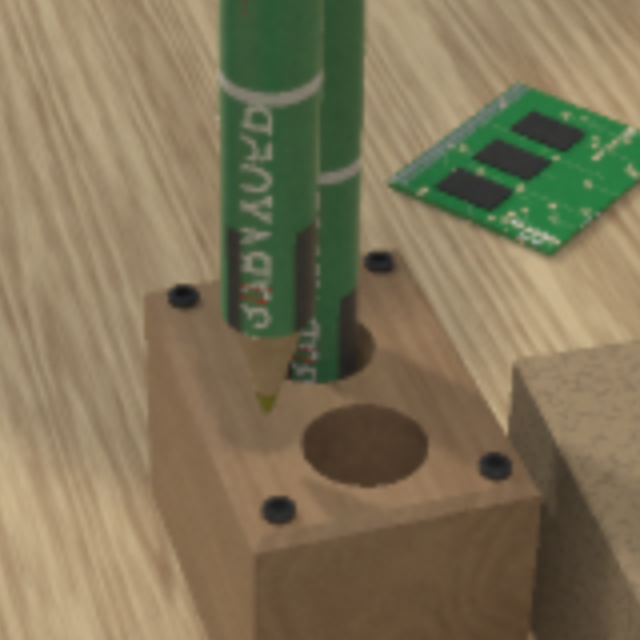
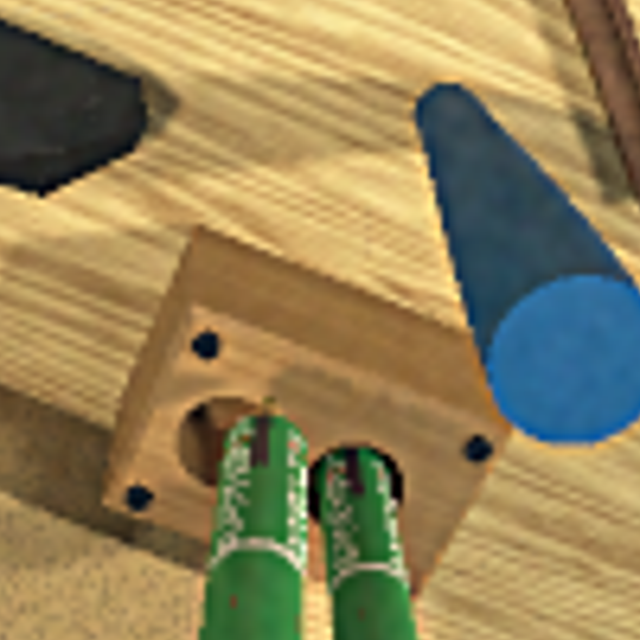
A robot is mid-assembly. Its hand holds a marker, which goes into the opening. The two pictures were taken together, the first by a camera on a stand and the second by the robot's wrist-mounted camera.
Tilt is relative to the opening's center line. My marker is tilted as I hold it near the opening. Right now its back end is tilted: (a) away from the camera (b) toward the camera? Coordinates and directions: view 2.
b
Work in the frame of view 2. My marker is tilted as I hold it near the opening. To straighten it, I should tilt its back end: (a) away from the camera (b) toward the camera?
a
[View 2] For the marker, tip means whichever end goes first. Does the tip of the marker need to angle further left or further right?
Further left
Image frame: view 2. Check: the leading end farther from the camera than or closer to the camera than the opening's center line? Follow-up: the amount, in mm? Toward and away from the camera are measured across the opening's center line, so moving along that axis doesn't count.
closer, 13 mm
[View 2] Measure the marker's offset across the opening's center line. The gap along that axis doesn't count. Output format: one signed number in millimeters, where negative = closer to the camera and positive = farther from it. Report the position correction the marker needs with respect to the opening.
13
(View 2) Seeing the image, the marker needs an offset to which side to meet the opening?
The left
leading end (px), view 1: (266, 411)
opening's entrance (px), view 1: (364, 444)
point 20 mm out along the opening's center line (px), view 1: (368, 341)
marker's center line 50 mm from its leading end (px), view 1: (269, 142)
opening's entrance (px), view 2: (227, 443)
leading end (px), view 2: (269, 399)
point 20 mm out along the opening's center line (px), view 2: (227, 497)
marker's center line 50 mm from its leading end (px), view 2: (258, 542)
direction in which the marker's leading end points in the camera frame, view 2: [0.05, -0.44, 0.90]
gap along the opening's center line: 9 mm
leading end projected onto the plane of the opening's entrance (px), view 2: (268, 378)
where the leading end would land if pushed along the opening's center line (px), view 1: (266, 457)
